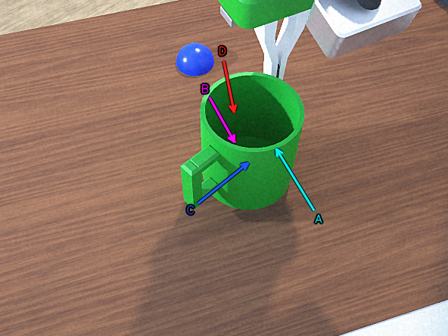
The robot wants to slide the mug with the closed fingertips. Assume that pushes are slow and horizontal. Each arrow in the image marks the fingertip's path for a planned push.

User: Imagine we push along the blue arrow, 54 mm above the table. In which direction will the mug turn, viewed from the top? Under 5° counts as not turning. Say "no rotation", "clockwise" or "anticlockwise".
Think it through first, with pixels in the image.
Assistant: The push goes from [198, 203] to [247, 163].
In the image, it goes mostly right.
The center of mass is at [243, 151]. Projected to the push's height, it's at [244, 137].
The push's line passes below the center of mass.
Pushing right, below the center of mass, turns it counterclockwise.
Answer: anticlockwise
